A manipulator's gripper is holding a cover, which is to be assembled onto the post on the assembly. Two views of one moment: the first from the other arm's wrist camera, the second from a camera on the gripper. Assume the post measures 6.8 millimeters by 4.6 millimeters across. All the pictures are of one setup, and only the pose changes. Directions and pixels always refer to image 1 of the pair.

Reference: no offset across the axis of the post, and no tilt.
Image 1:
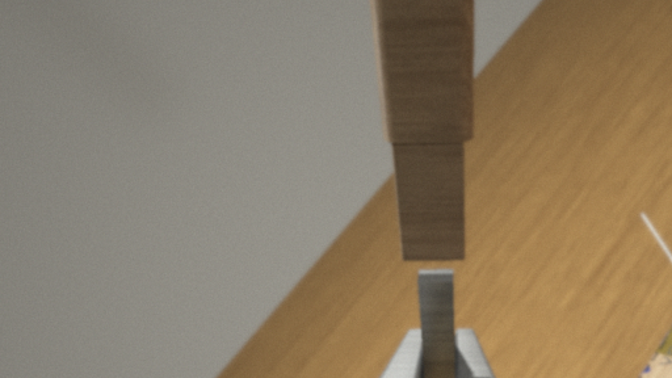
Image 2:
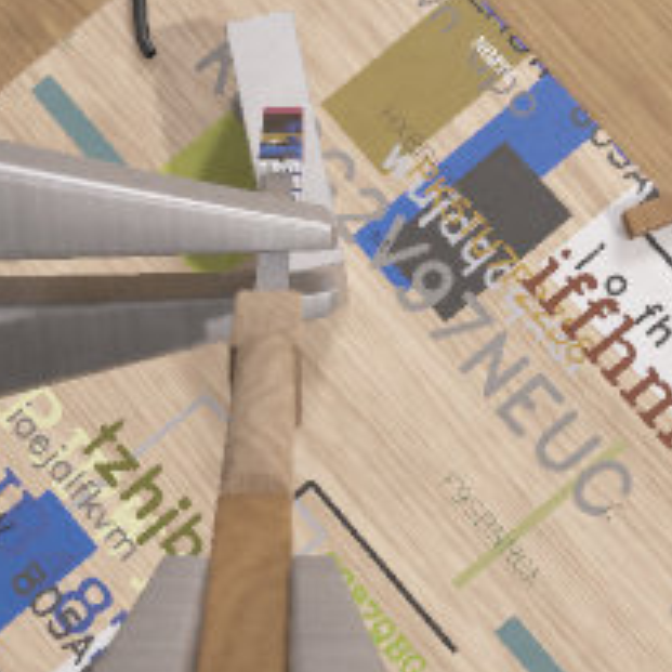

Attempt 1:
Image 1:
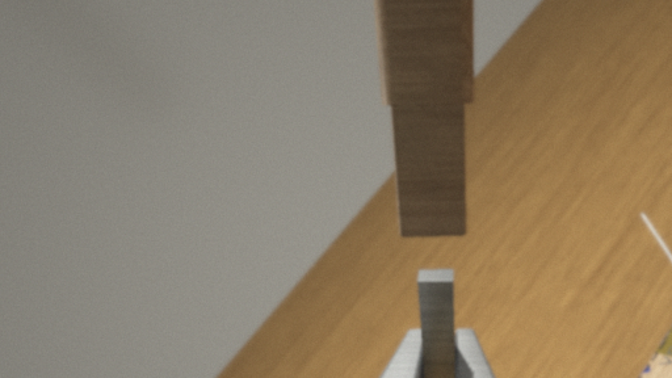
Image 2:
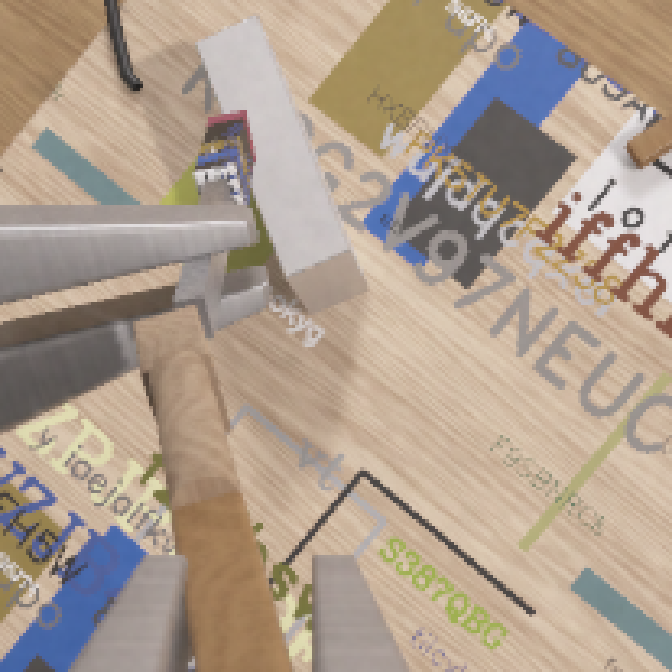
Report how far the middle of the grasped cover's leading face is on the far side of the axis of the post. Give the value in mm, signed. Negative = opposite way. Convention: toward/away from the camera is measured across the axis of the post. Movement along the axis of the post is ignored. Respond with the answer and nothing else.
-1.9
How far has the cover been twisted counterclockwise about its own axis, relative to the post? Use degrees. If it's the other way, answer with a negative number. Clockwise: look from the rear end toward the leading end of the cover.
2
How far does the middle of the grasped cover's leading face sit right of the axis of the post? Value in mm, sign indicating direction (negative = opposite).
0.0
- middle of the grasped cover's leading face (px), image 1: (433, 229)
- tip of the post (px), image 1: (435, 275)

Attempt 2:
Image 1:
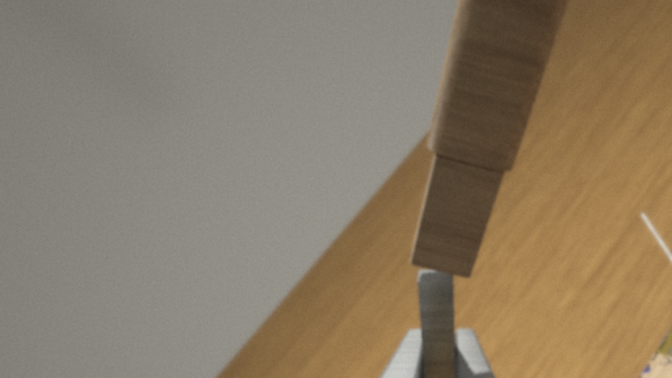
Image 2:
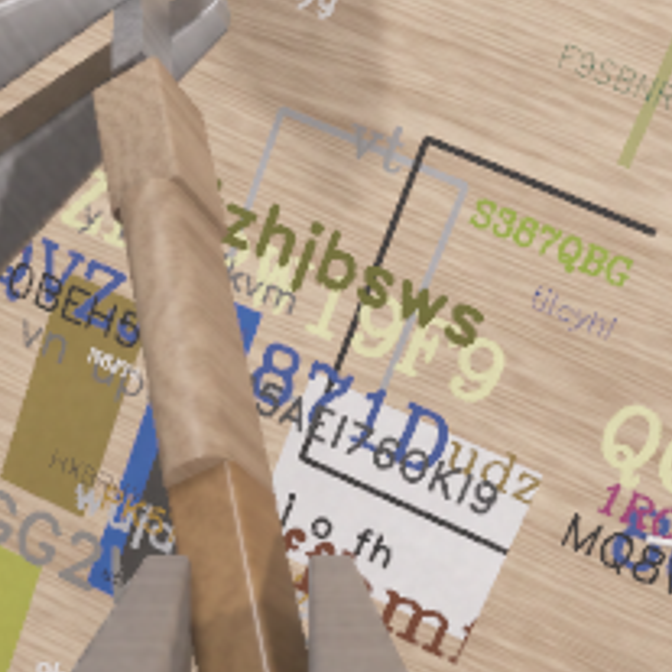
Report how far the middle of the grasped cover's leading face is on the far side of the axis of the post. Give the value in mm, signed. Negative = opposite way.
-0.1
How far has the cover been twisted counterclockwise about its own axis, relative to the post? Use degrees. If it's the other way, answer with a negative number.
-1
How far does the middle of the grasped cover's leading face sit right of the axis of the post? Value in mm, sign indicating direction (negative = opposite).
1.2
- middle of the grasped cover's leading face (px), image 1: (441, 259)
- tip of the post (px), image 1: (435, 275)
